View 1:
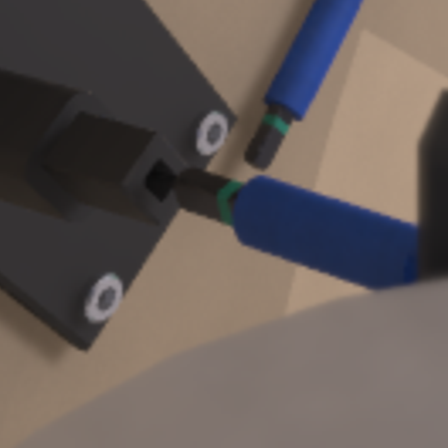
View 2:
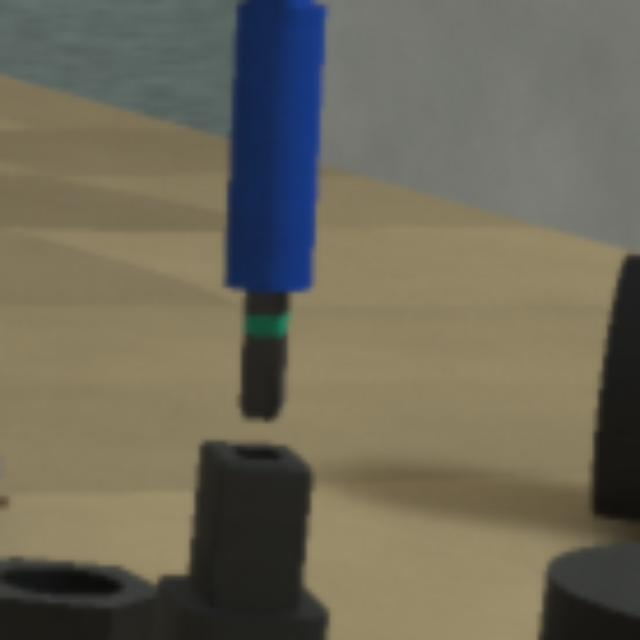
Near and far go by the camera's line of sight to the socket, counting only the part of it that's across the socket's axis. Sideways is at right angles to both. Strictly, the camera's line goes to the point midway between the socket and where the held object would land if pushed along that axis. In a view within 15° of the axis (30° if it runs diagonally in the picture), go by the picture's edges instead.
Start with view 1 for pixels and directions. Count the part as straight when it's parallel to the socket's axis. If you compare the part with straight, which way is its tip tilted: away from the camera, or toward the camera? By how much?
Away from the camera, 2 degrees
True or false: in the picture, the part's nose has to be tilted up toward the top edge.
False
